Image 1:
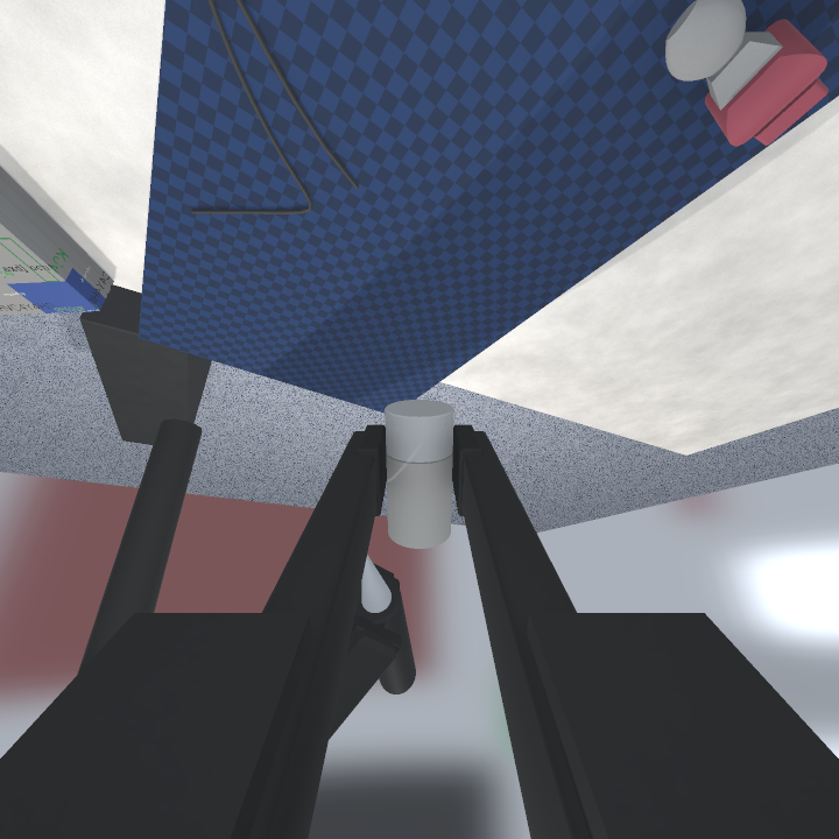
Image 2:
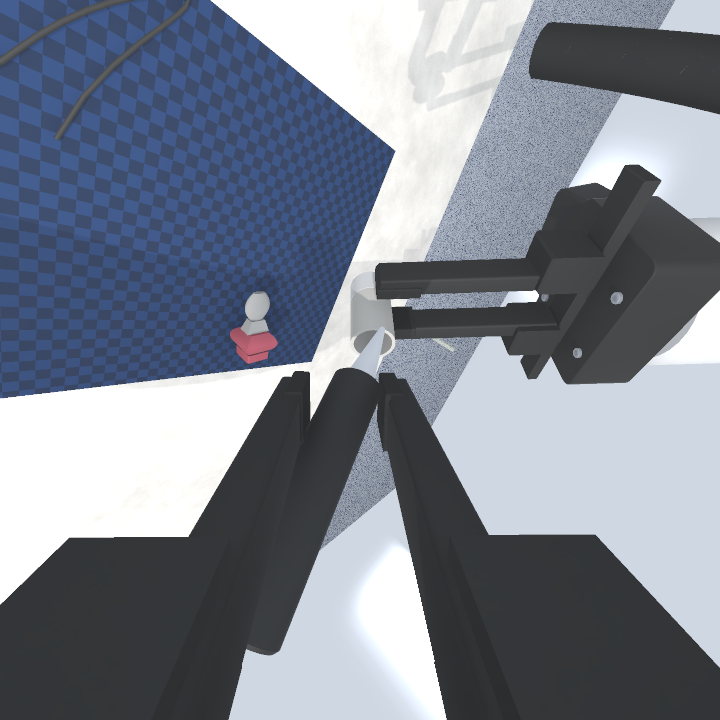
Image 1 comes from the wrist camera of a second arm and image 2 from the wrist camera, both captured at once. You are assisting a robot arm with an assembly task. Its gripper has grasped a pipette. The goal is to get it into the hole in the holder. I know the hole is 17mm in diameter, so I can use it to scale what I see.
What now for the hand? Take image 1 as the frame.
Tilt the pipette's tail end 5.6° left and 21.7° to the near side, pivoting on its tip. Move the pipette 17.2 mm right. Then slide it straight in.
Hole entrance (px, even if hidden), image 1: (419, 529)
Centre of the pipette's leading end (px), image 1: (365, 557)
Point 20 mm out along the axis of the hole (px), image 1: (419, 582)
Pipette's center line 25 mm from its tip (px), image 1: (376, 596)
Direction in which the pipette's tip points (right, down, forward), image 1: [-0.07, -0.78, -0.62]
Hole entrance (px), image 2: (372, 343)
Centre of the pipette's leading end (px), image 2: (382, 328)
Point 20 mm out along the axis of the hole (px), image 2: (374, 380)
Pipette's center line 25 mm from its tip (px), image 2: (359, 379)
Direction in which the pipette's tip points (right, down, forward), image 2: [0.36, -0.76, 0.54]
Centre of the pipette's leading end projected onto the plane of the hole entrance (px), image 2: (381, 314)
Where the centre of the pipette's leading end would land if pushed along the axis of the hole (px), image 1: (364, 535)

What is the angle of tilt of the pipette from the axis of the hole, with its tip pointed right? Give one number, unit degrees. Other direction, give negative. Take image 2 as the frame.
22.2

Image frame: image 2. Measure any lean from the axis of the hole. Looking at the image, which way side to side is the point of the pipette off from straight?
Right
